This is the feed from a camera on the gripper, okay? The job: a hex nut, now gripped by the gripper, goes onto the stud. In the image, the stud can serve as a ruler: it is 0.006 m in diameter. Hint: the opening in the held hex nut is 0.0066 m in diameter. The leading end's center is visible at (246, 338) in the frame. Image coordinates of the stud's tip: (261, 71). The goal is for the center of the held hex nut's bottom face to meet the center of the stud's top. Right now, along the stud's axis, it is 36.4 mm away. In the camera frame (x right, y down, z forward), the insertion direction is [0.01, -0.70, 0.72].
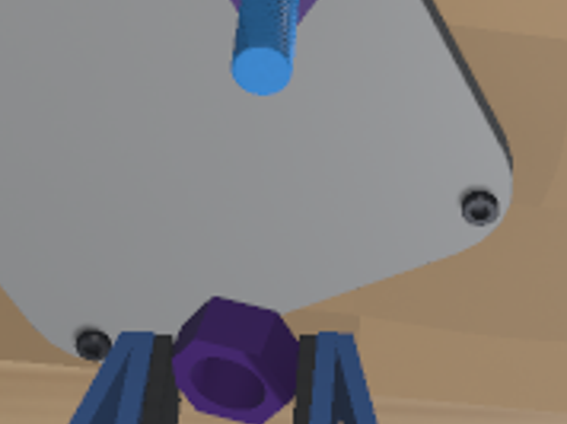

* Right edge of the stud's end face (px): (291, 75)
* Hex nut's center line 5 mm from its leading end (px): (227, 383)
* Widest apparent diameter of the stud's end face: 60 px
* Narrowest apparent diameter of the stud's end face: 49 px
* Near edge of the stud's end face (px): (264, 46)
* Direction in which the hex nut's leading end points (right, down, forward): [0.25, -0.76, 0.60]
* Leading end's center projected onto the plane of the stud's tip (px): (274, 84)
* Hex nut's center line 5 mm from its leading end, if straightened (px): (241, 379)
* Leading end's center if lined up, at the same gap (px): (230, 324)
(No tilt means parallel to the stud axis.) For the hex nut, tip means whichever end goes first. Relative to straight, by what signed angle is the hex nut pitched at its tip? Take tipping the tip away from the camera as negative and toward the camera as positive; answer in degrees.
+10°
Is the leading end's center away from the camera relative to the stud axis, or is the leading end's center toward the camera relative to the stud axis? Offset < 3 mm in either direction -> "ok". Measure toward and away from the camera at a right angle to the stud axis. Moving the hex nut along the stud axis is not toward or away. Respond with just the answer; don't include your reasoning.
ok
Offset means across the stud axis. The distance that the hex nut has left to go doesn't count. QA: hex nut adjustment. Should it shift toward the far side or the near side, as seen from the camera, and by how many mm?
Near side, 1.3 mm
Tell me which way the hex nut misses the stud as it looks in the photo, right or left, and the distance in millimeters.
Right, 1.4 millimeters
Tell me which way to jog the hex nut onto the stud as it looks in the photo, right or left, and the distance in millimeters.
Left, 1.4 millimeters
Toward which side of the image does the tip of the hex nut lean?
Right
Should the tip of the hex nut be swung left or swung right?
It should be swung left.
